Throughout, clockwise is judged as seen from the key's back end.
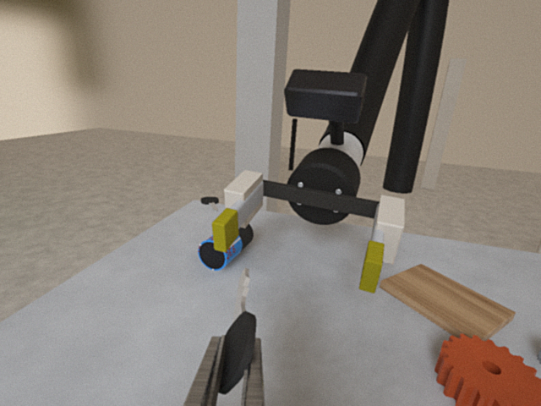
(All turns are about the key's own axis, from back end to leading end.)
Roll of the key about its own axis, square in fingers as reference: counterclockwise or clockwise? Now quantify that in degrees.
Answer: clockwise, 30 deg
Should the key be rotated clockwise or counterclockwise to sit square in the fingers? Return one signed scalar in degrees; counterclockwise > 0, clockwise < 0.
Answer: 30
